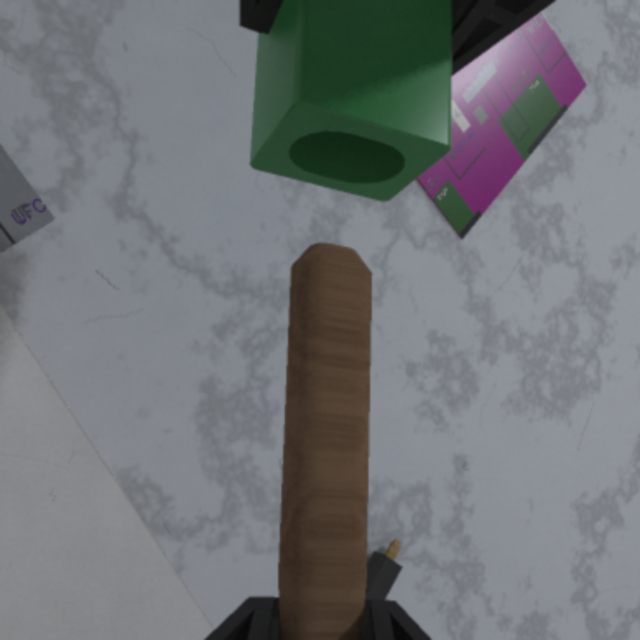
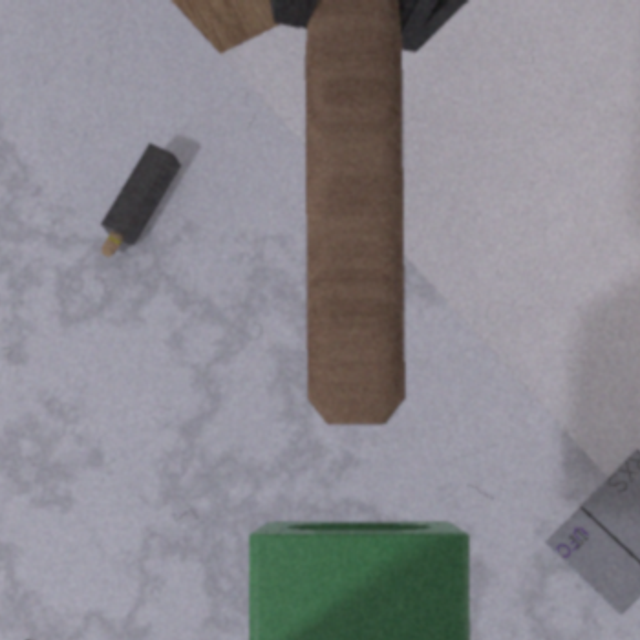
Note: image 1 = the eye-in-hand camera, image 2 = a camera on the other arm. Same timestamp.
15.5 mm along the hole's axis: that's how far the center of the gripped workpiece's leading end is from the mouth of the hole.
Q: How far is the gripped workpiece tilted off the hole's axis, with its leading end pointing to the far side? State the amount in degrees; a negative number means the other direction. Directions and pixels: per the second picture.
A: +1
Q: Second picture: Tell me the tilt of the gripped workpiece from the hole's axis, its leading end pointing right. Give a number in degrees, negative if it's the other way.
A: 0
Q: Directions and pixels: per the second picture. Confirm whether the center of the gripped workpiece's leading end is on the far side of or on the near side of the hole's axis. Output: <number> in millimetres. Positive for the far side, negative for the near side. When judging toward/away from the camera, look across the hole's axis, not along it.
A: +6
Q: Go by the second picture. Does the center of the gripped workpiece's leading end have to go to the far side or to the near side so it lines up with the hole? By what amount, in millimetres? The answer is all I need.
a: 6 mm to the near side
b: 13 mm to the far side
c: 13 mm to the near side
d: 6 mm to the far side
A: a
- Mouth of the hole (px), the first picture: (347, 159)
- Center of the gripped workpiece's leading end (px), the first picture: (332, 250)
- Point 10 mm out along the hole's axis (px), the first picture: (345, 210)
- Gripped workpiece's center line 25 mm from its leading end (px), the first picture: (328, 383)
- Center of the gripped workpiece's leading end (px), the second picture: (356, 424)
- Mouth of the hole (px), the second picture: (359, 526)
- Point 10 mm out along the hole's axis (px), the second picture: (358, 459)
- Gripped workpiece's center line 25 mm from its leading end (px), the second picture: (355, 264)
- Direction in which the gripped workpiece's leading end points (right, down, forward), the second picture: [0.01, 1.00, -0.02]
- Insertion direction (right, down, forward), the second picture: [0.00, 1.00, -0.03]
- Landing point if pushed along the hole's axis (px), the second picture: (356, 524)
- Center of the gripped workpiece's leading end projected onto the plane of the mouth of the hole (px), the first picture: (335, 173)
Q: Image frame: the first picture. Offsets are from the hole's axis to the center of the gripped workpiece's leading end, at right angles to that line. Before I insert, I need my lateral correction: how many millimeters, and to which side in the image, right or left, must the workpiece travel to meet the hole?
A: 2 mm, right
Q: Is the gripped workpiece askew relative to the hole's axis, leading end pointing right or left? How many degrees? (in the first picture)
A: 1° left
